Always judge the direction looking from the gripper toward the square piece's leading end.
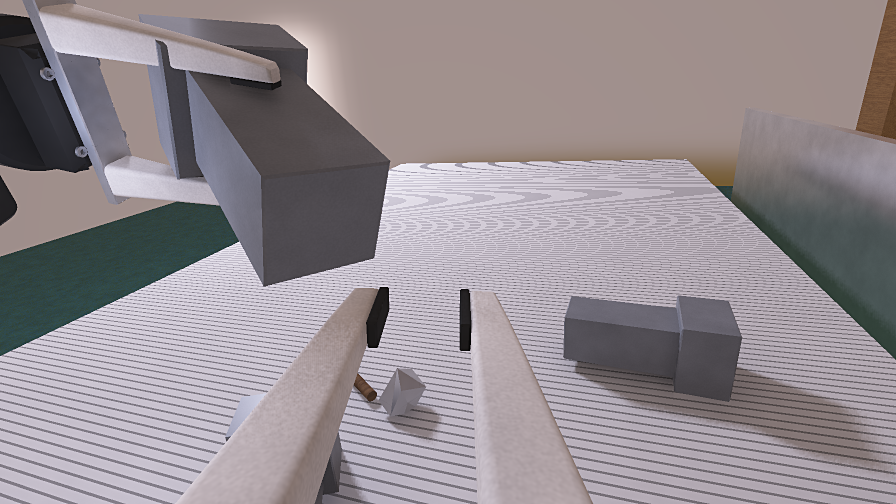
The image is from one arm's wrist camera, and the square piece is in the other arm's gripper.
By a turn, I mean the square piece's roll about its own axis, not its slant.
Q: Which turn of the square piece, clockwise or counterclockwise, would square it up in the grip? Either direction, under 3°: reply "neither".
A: clockwise
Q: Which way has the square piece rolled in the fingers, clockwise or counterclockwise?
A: counterclockwise
